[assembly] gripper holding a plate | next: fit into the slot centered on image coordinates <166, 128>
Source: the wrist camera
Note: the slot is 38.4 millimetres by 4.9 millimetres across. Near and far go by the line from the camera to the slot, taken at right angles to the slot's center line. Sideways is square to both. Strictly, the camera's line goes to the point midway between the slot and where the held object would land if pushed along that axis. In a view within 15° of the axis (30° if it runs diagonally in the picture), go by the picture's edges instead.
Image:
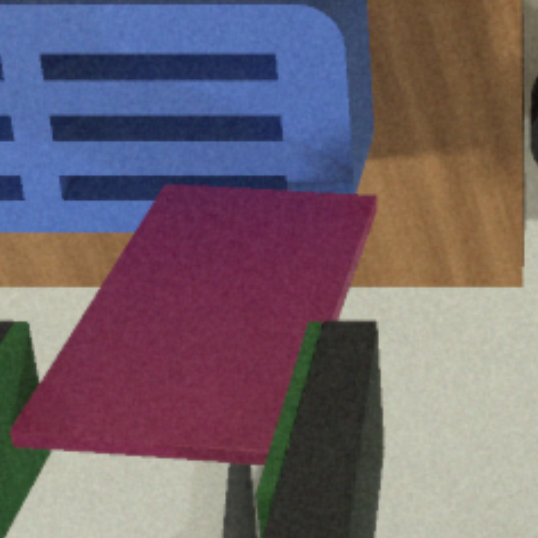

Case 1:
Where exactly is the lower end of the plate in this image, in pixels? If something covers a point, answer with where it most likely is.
[271, 195]
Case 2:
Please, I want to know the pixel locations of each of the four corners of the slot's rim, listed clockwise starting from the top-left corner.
[49, 115], [281, 115], [283, 141], [53, 141]
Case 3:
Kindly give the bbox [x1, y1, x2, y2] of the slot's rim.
[49, 115, 283, 141]
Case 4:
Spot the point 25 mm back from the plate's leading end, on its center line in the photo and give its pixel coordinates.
[221, 297]
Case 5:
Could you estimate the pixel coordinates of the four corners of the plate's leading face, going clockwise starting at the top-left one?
[165, 183], [376, 194], [378, 207], [167, 196]
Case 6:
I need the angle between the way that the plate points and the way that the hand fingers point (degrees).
8
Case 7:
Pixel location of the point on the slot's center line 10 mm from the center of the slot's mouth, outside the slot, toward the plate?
[147, 157]
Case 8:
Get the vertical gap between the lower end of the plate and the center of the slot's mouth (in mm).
2.0
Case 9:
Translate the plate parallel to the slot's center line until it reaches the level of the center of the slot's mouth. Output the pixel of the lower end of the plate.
[273, 189]
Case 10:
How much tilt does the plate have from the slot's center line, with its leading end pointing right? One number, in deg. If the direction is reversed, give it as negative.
1
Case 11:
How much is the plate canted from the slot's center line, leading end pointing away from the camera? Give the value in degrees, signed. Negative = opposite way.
-9
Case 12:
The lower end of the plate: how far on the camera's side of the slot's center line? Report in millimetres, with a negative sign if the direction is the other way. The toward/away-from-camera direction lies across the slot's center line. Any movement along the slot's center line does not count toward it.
-1.7
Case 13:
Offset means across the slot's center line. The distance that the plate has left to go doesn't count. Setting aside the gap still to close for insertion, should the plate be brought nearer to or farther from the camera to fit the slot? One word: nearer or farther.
nearer
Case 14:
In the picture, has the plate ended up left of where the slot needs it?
No
